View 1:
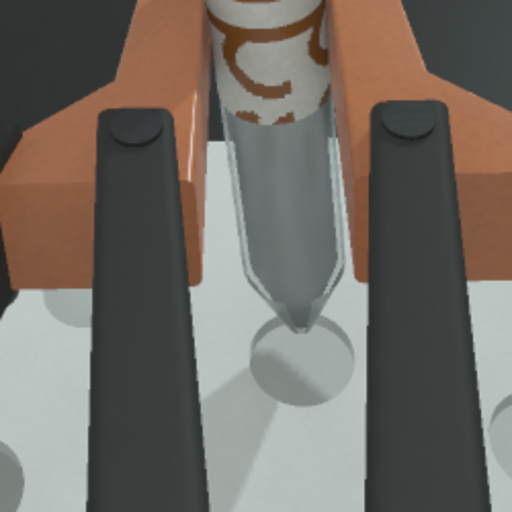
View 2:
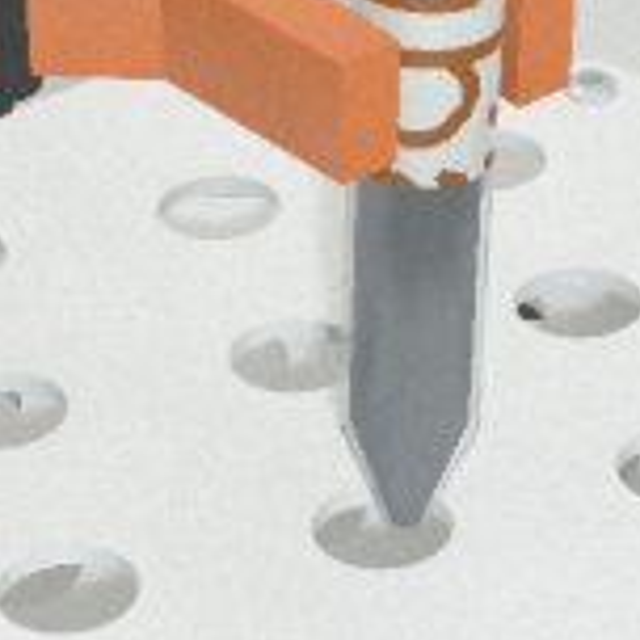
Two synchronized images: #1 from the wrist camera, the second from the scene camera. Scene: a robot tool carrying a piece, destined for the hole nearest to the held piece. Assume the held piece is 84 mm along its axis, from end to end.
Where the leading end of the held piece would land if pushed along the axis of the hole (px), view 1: (300, 333)
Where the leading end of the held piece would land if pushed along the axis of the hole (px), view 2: (404, 542)
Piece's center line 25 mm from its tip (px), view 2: (413, 305)
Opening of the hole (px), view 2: (382, 525)
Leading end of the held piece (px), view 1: (300, 323)
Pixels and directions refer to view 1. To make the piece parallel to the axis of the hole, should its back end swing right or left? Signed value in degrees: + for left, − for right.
-3
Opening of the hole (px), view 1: (301, 356)
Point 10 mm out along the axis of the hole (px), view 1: (300, 305)
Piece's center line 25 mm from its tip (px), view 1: (285, 185)
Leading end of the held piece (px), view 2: (404, 525)
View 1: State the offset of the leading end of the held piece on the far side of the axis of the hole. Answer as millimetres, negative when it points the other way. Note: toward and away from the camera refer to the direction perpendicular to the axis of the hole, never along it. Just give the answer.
3.5
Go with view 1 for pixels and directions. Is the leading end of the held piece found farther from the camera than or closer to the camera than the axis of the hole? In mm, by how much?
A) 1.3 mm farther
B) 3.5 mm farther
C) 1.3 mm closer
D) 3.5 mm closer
B
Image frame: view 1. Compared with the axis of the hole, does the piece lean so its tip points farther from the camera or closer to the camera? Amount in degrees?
1° closer
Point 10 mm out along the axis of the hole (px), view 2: (380, 442)
